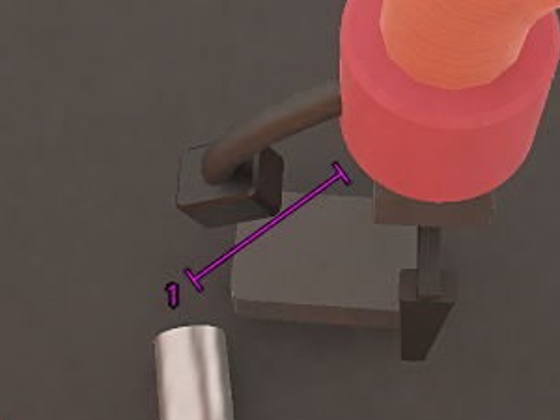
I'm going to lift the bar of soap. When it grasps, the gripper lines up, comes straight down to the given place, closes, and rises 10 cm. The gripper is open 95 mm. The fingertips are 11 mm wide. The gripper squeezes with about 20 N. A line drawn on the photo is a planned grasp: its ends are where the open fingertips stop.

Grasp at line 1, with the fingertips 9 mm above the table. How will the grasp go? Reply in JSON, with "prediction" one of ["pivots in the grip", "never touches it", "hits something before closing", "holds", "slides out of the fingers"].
{"prediction": "slides out of the fingers"}
